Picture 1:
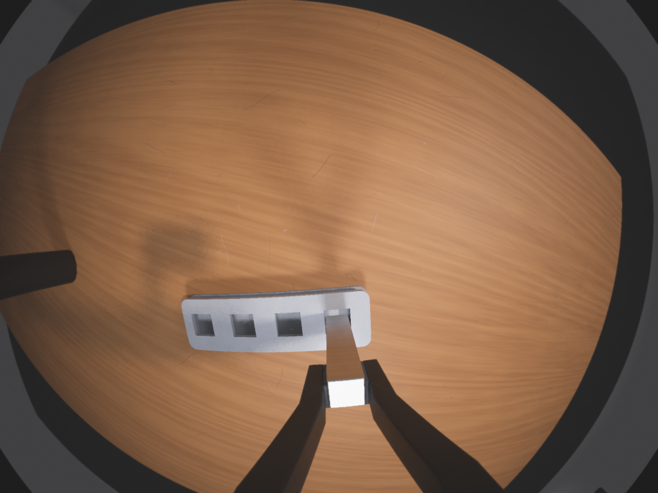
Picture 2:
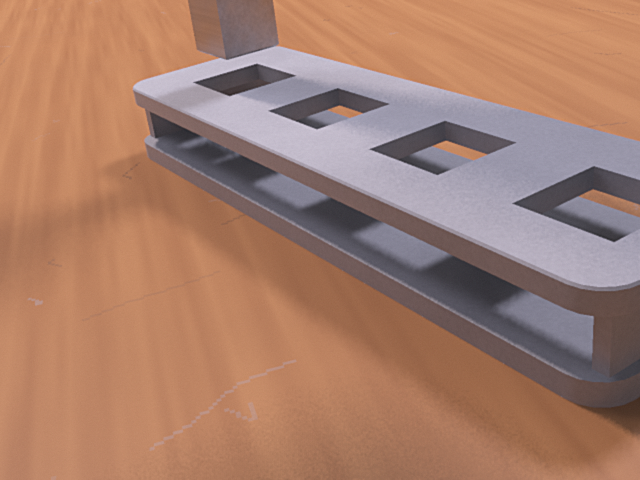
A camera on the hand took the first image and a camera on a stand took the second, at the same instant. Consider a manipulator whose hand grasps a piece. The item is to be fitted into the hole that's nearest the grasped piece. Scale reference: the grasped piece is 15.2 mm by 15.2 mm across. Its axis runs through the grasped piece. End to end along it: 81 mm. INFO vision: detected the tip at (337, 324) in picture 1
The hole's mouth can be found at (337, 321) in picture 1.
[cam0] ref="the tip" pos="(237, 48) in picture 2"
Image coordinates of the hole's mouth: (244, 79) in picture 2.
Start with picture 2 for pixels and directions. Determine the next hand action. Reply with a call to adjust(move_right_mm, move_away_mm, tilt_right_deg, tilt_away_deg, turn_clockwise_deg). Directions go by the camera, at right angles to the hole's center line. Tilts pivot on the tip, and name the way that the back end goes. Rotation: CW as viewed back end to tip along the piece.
adjust(0.3, 0.8, 0, 0, 0)
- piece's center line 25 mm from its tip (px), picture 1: (339, 339)
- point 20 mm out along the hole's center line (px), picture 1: (339, 331)
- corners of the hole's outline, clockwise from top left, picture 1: (323, 310), (350, 308), (351, 332), (325, 334)
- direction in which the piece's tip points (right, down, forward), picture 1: [-0.01, -0.05, 1.00]
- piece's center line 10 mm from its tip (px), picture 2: (231, 8)
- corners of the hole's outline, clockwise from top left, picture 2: (192, 82), (256, 63), (296, 75), (229, 96)
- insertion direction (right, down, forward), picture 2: [0.12, 0.88, 0.45]
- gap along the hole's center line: 8.0 mm
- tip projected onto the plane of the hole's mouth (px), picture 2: (242, 80)
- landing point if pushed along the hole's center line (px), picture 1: (336, 320)
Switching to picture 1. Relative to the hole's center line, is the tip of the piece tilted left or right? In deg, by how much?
0°
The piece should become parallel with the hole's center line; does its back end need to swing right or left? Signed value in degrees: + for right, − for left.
0
